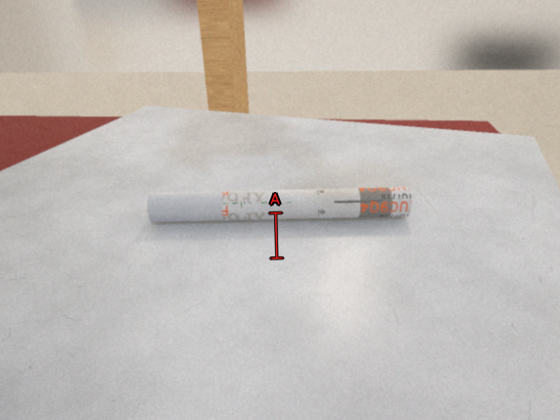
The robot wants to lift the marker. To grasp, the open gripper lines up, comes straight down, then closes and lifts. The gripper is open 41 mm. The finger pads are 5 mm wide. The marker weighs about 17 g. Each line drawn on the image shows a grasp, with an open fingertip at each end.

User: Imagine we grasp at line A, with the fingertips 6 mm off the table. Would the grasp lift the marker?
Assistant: No
